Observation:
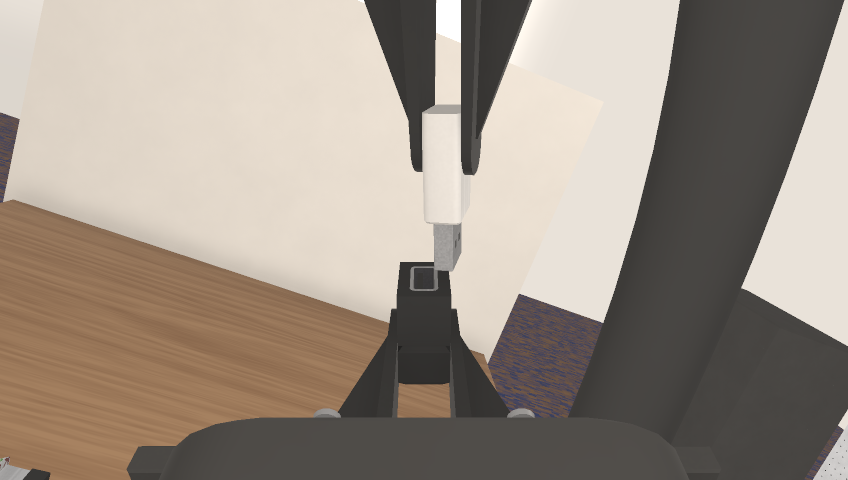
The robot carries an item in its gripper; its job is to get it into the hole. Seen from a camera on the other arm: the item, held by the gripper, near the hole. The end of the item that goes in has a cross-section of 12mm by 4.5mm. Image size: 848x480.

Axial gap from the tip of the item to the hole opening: 4.3 mm
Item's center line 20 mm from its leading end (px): (447, 181)
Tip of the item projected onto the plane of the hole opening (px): (448, 277)
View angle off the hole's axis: 65 degrees
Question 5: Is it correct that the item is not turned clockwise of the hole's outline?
No
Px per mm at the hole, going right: 4.1
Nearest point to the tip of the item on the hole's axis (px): (424, 261)
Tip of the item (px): (448, 261)
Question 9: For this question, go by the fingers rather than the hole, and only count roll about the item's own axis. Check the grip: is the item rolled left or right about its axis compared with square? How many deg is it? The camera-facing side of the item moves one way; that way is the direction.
2 degrees right
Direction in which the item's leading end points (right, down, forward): [0.02, 0.94, 0.35]
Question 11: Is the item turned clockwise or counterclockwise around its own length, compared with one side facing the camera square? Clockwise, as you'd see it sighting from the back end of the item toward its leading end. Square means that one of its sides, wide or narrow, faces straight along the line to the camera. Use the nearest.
Clockwise
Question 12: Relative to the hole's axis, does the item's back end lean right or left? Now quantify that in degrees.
1 degree left
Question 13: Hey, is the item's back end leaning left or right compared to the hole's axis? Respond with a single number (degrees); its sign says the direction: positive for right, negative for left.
-1
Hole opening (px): (424, 278)
